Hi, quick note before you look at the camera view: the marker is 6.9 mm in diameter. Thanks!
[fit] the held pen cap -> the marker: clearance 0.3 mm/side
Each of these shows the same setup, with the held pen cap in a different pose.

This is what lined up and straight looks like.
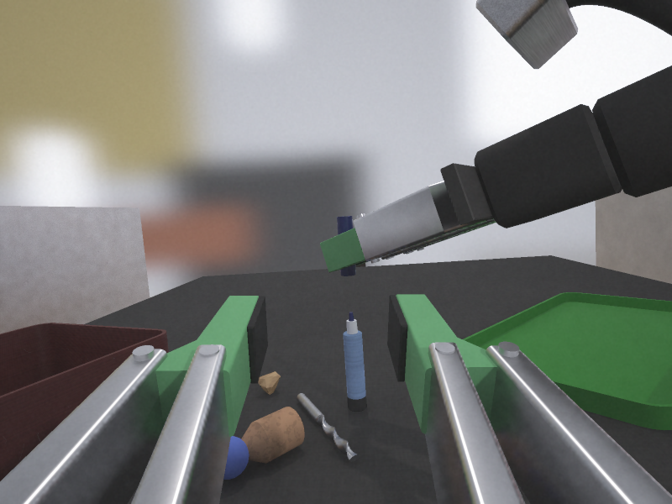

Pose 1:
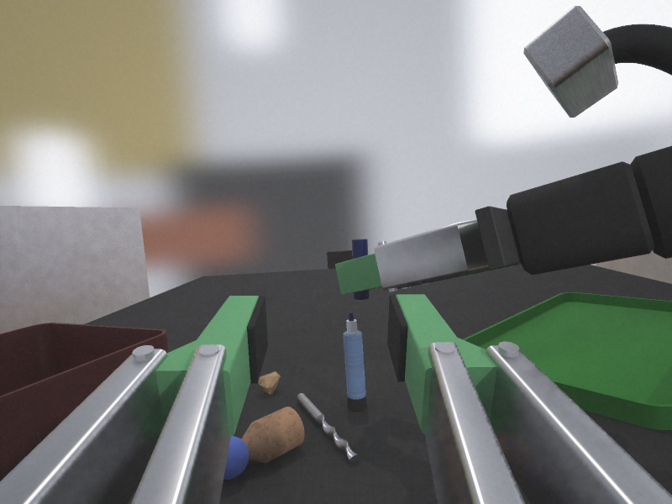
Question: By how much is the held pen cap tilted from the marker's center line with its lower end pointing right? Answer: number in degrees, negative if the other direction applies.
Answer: -2
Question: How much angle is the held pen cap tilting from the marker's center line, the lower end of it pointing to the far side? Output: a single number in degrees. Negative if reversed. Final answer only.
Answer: -1
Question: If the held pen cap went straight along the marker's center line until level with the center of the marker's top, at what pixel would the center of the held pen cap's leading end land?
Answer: [362, 313]

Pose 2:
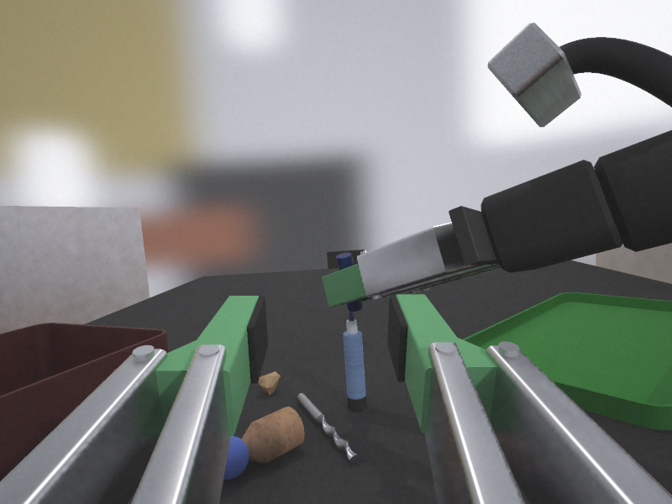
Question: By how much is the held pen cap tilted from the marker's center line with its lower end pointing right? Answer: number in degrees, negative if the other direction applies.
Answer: 8
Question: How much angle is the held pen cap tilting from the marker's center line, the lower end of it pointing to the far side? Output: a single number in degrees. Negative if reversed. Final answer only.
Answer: 12
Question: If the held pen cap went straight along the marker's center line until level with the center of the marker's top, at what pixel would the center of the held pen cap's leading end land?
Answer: [355, 310]

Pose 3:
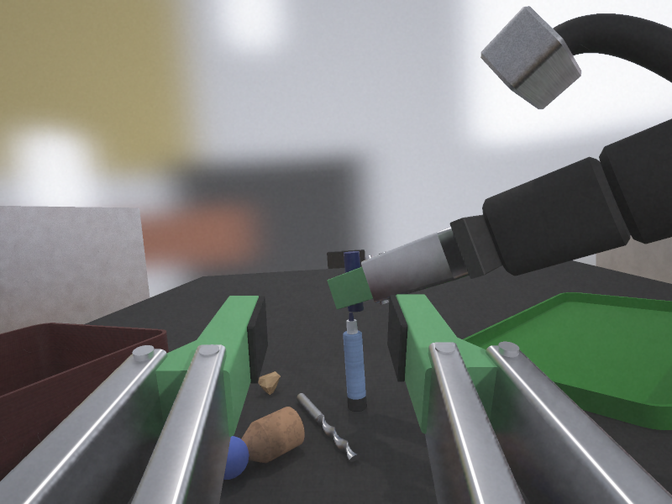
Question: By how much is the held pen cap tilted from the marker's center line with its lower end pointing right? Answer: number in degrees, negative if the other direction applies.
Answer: 1
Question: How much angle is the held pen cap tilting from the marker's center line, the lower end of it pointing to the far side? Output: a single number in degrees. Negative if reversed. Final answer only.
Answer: 0
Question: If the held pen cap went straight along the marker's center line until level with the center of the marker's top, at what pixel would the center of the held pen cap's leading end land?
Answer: [356, 312]

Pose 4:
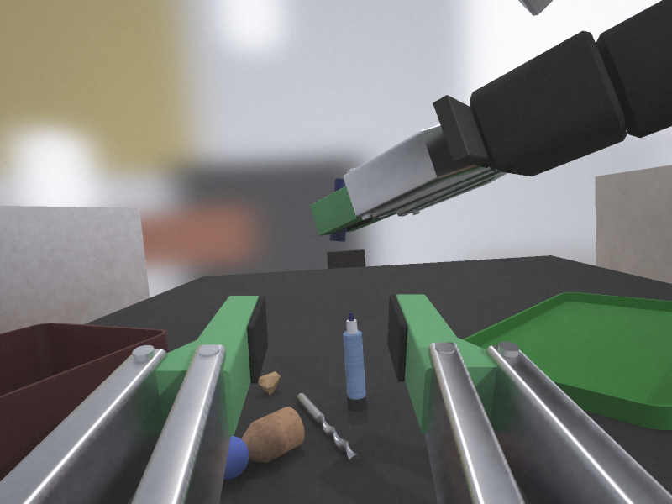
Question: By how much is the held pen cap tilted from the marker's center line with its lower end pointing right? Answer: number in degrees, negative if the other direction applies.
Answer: -9
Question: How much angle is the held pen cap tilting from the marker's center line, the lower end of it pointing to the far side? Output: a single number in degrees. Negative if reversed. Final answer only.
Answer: -2
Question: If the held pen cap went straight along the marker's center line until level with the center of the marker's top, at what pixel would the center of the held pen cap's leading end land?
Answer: [342, 315]

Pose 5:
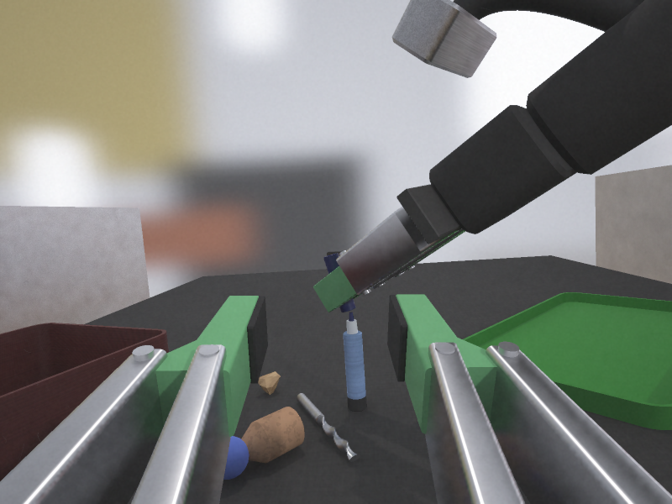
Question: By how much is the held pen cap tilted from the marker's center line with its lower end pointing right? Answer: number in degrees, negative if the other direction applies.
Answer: 14
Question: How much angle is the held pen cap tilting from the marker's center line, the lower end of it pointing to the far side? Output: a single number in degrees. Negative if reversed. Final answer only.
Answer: -4
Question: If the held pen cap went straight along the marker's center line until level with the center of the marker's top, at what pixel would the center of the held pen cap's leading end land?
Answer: [348, 311]

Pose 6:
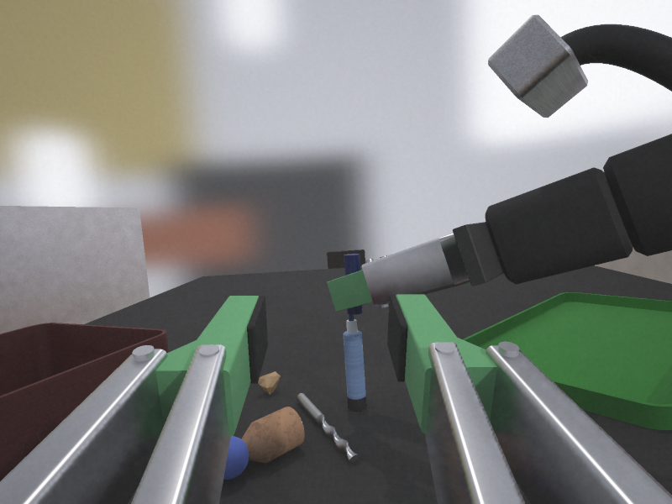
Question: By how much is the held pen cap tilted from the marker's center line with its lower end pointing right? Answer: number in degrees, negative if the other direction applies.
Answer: -1
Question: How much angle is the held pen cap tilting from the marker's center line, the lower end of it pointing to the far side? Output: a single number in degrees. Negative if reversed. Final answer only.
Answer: -1
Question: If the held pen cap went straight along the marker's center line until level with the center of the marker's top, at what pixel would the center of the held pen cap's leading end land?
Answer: [355, 313]

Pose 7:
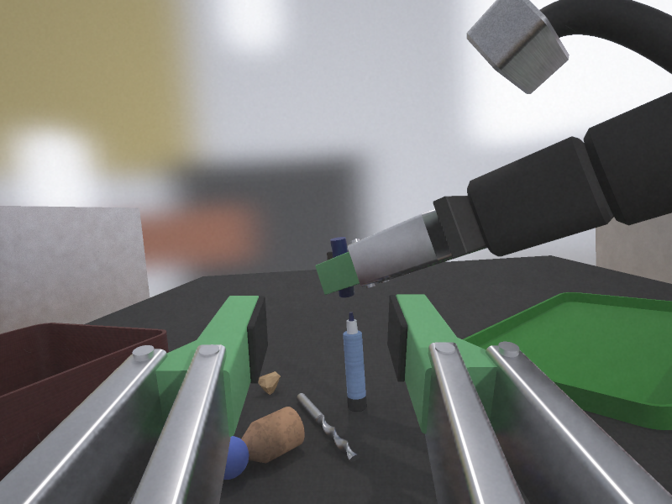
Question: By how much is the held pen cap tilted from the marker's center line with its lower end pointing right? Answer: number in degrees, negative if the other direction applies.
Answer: 5
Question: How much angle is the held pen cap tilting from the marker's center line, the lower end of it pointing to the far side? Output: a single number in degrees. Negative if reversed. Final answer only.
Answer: 7
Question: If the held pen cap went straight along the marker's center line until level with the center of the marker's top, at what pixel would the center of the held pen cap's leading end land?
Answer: [348, 312]
